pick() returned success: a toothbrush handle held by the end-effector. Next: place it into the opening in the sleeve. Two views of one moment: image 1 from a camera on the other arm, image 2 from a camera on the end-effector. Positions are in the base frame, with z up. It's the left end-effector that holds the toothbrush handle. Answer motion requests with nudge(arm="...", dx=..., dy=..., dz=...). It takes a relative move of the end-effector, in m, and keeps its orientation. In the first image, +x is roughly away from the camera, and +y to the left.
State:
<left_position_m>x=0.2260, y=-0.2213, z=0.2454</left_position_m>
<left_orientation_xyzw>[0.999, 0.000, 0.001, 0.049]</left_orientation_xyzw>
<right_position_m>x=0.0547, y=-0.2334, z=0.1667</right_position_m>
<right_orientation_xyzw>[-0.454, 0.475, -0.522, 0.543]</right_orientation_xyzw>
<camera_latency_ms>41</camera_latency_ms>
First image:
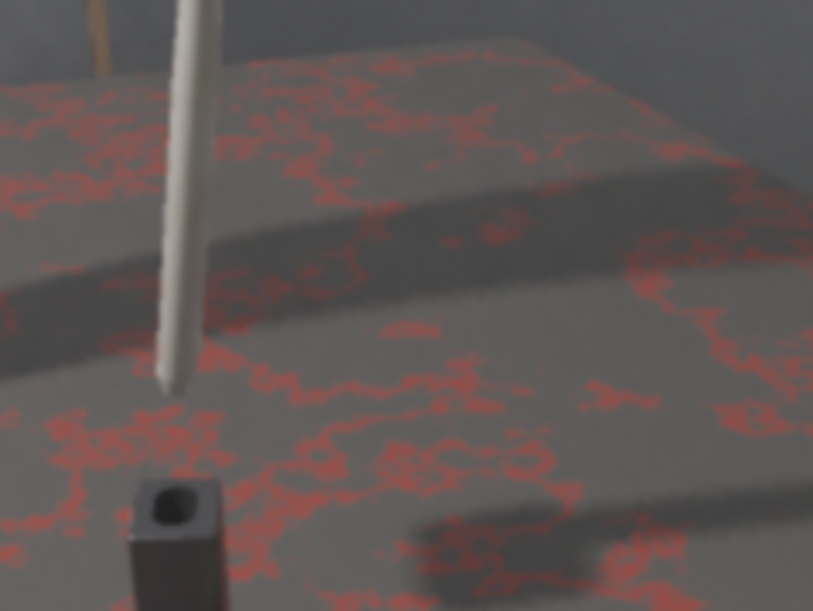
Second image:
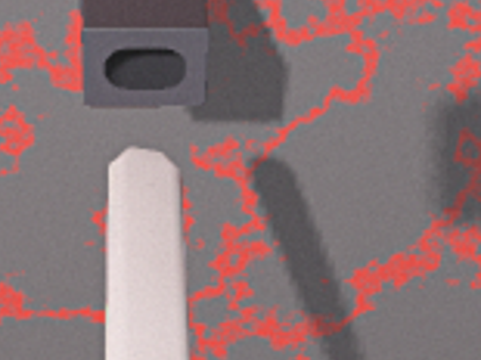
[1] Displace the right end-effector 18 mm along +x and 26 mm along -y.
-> nudge(arm="right", dx=0.0180, dy=-0.0260, dz=0.0000)
